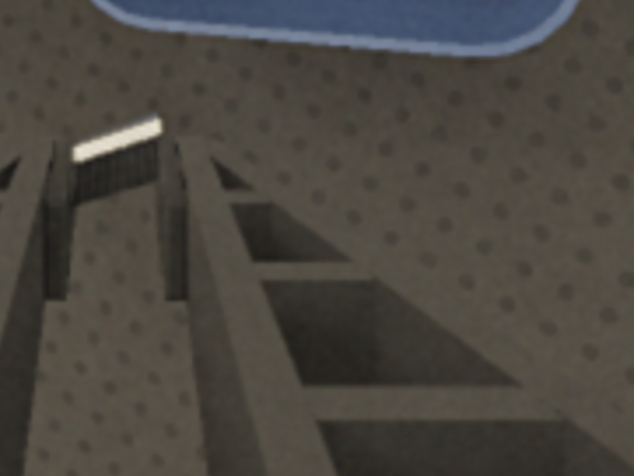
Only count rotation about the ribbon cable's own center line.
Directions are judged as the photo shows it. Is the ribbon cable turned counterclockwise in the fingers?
Yes
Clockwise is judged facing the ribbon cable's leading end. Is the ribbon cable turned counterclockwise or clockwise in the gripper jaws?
Clockwise
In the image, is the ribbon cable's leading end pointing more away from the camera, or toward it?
Away
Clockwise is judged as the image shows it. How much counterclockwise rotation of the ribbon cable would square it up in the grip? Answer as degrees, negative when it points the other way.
-18.4
